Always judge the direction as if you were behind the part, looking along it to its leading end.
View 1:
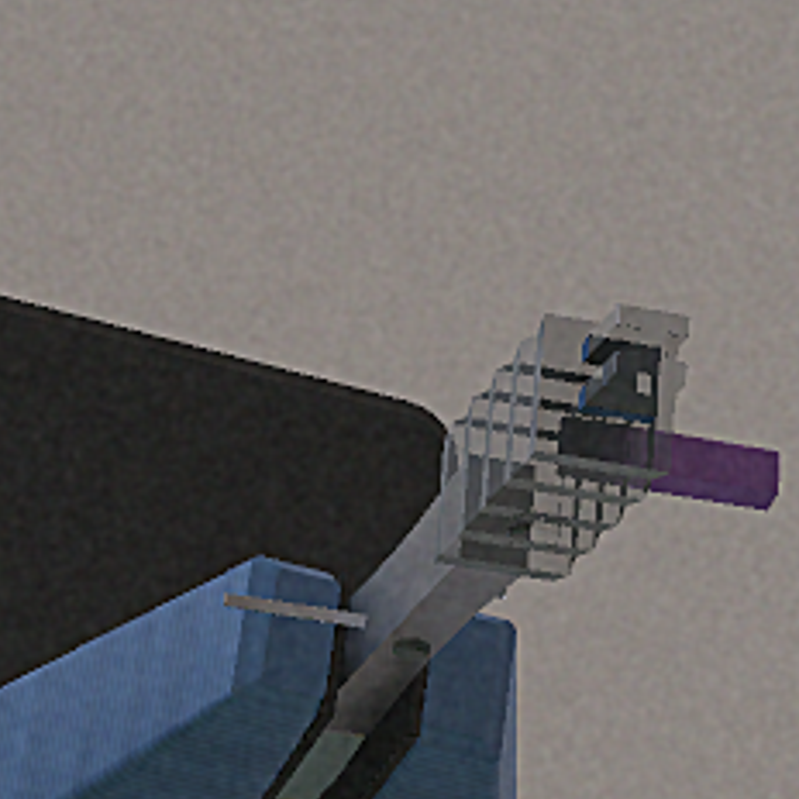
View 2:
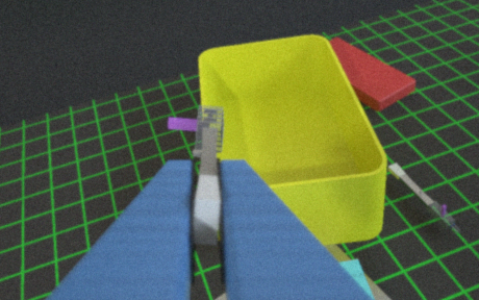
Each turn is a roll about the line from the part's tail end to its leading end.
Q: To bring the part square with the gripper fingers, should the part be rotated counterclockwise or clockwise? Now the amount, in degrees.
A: 5.3° counterclockwise
